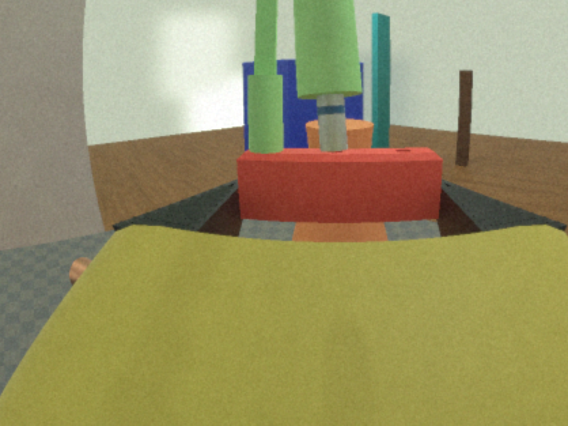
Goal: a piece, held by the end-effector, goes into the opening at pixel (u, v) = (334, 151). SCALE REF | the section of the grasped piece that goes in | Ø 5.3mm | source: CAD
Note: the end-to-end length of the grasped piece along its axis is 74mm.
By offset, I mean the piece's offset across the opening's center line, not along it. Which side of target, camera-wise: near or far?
Near.

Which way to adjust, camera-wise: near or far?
Far.

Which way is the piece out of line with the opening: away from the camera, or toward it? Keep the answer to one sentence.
It is out of line toward the camera.

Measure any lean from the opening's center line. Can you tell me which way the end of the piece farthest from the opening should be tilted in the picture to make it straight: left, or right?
Right

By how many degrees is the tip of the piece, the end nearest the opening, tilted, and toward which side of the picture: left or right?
4° to the right

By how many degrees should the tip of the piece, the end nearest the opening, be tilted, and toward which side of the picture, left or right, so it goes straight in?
4° to the left
